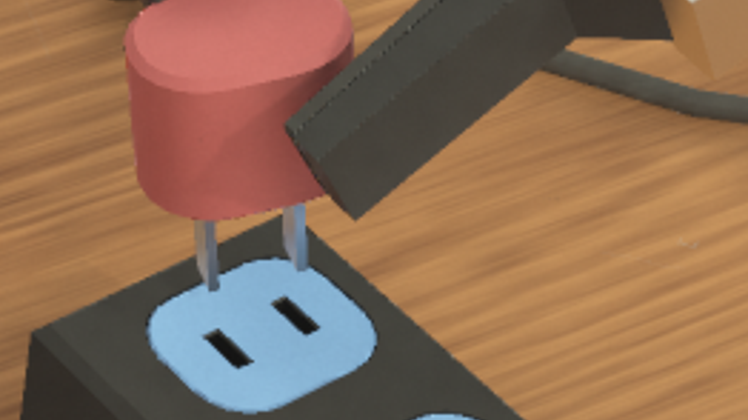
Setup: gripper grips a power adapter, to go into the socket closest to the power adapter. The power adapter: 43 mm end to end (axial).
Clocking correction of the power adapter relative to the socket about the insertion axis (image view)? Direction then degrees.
CCW 23.4 deg
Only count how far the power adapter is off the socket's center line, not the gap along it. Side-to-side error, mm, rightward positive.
-3.0 mm
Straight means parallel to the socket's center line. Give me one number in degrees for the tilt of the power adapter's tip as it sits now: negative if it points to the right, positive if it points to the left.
-10.3°
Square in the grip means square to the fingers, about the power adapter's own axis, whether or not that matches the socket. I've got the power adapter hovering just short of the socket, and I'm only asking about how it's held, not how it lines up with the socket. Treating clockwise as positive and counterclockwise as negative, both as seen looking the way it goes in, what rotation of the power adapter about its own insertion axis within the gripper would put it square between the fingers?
-23.3°
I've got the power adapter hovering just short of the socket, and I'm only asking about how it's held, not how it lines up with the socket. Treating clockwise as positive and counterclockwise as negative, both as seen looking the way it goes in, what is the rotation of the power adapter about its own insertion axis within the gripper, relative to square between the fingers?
23.3°
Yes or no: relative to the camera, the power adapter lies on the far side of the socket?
No
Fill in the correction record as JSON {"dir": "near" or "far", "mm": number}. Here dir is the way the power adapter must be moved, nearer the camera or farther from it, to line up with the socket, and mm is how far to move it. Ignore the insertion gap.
{"dir": "far", "mm": 2.2}
